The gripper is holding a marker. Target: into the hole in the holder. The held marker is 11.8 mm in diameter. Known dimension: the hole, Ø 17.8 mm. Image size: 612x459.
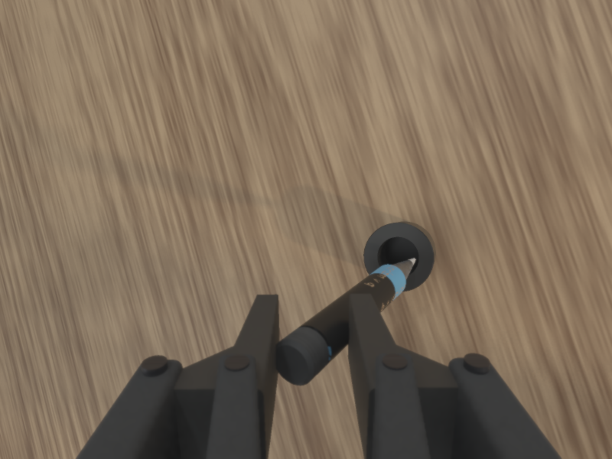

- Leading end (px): (414, 259)
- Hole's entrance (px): (397, 257)
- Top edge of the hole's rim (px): (397, 236)
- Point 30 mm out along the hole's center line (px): (388, 265)
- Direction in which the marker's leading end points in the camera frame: [0.52, -0.20, 0.83]
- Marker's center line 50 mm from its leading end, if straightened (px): (401, 276)
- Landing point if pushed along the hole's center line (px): (414, 258)
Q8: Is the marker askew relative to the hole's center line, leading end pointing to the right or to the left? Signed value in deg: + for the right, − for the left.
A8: 14
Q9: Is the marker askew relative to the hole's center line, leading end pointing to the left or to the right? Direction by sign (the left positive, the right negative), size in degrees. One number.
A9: -14
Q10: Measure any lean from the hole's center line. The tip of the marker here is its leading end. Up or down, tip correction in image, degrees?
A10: Down 10°
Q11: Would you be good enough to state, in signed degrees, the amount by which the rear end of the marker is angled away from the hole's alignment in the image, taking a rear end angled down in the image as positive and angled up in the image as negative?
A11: +10°
